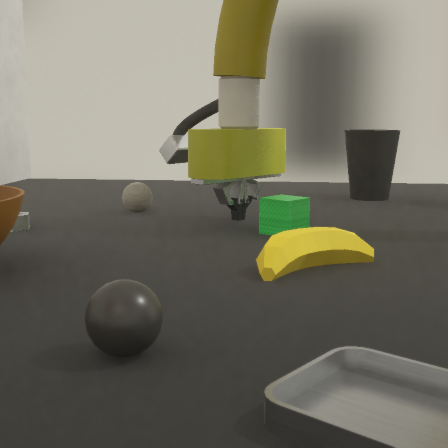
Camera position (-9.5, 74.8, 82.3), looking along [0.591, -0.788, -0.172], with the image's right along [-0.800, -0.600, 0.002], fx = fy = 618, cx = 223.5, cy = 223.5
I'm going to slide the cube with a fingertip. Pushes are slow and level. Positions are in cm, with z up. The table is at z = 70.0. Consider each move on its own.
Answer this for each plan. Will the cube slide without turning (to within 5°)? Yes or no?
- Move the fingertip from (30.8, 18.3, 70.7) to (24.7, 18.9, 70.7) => Yes
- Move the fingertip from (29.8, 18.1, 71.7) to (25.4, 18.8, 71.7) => Yes
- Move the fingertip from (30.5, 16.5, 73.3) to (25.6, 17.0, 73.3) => No
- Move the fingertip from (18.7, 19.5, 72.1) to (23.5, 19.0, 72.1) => Yes
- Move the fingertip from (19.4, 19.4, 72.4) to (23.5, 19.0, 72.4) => Yes
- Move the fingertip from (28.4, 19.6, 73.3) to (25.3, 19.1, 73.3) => Yes
